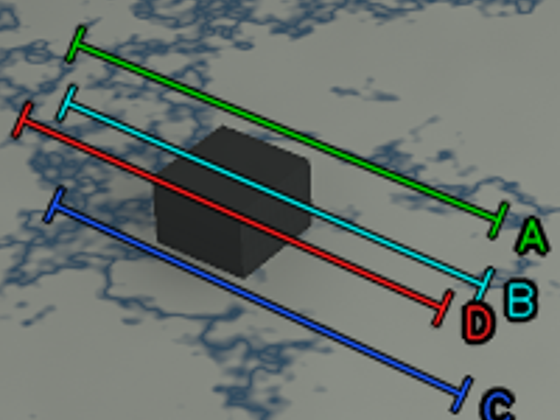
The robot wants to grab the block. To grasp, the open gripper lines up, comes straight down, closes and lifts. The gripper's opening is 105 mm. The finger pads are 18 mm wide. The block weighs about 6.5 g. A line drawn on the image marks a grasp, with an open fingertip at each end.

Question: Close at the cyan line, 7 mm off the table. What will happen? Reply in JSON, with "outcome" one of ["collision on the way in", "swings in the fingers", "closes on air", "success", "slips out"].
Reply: {"outcome": "success"}
